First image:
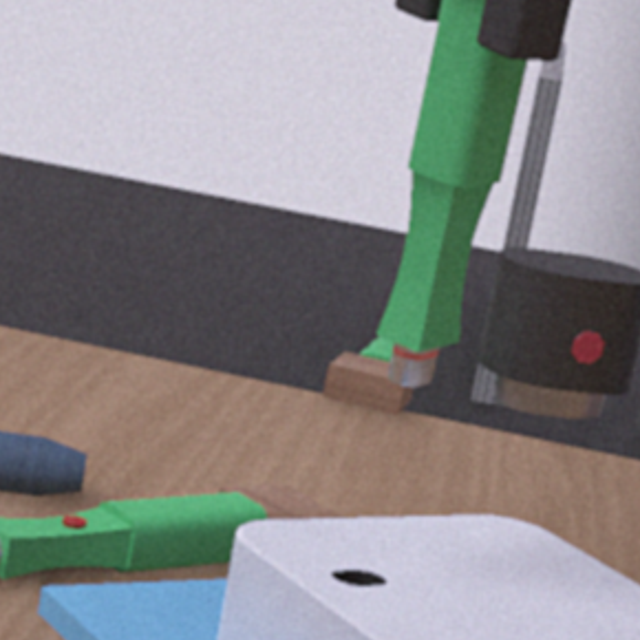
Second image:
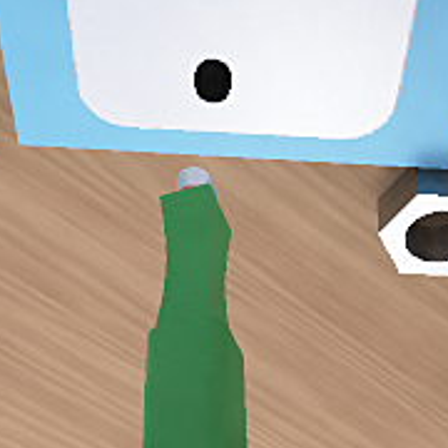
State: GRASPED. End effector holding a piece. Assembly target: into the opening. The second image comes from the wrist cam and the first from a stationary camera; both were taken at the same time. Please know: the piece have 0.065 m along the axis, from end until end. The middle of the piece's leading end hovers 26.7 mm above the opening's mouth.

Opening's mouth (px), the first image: [359, 578]
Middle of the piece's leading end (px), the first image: [409, 379]
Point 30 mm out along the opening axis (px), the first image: [403, 353]
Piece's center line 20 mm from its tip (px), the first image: [442, 227]
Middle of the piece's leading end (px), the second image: [196, 185]
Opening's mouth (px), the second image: [212, 81]
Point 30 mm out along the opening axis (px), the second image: [194, 211]
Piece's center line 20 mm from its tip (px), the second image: [196, 301]
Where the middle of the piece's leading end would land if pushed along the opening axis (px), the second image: [213, 71]
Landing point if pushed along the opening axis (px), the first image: [369, 577]

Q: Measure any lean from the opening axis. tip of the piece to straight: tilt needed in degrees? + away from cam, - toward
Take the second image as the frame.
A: +2°

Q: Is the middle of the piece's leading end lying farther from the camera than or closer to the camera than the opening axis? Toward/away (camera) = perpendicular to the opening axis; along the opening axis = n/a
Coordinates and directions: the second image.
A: Closer

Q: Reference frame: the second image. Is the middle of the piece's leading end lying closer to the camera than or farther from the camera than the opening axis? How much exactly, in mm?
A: 1.6 mm closer

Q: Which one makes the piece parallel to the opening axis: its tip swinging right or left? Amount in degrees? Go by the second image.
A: 5° right

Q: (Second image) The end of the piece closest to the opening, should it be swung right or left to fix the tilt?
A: It should be swung right.

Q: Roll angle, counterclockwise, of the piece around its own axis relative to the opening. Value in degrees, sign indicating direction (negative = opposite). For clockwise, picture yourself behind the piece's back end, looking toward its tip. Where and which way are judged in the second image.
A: +20

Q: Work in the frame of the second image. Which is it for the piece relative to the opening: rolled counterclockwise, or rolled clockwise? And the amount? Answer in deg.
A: 20° counterclockwise

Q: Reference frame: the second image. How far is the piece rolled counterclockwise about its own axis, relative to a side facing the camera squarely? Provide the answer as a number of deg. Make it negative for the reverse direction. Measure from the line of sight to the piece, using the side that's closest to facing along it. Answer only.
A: +20

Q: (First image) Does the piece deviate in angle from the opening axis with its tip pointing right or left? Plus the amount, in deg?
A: 1° left
